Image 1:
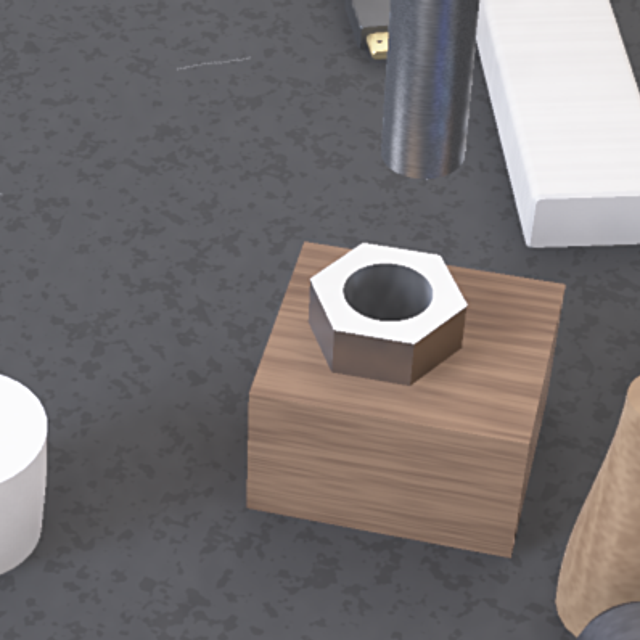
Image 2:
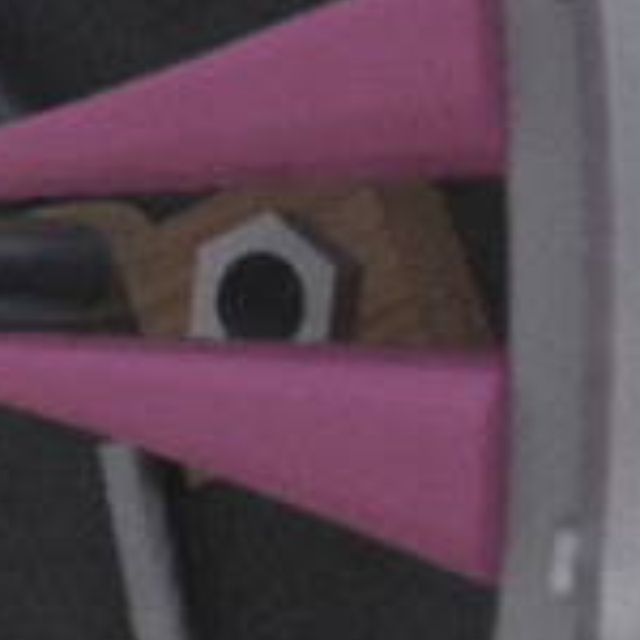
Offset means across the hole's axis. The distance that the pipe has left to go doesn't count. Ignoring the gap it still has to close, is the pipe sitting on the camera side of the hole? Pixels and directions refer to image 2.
No
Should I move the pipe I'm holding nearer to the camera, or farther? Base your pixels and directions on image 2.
I should move it nearer.
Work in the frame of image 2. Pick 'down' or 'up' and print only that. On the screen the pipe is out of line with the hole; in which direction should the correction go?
down
